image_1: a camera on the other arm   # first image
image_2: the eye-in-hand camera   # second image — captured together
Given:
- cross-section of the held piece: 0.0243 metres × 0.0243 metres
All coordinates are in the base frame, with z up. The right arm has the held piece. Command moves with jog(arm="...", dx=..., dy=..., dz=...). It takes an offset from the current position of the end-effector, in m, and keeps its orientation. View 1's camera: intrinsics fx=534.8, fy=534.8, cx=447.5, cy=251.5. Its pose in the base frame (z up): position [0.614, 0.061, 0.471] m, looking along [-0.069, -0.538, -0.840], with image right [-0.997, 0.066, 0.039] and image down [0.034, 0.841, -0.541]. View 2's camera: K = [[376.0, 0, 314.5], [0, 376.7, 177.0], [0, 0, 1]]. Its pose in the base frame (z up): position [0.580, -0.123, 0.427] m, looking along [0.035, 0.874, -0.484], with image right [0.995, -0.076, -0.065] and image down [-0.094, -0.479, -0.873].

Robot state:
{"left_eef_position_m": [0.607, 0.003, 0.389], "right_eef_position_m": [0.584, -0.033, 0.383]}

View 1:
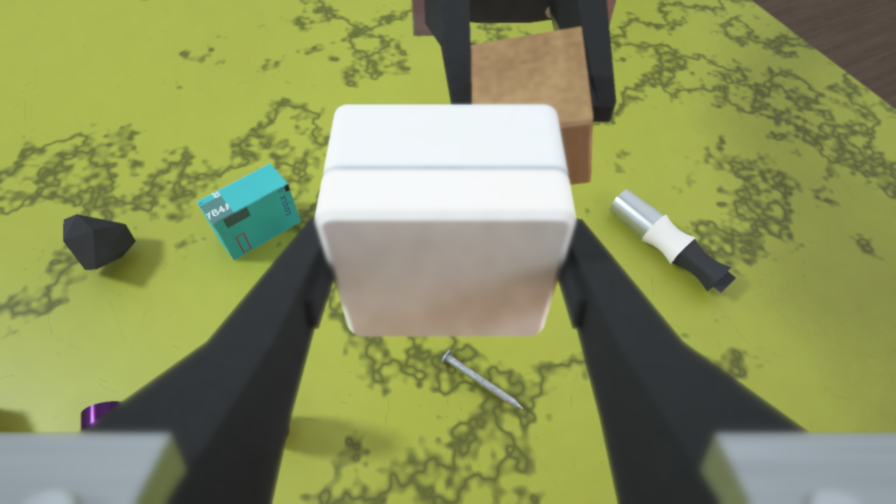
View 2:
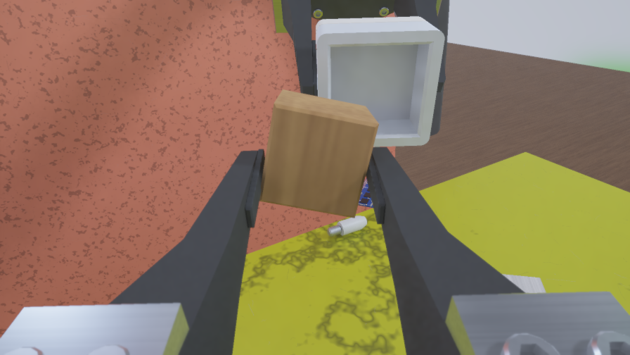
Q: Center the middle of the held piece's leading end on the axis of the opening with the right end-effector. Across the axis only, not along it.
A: jog(arm="right", dx=0.020, dy=-0.002, dz=0.007)
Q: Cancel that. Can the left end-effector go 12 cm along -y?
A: jog(arm="left", dx=0.000, dy=-0.120, dz=0.000)
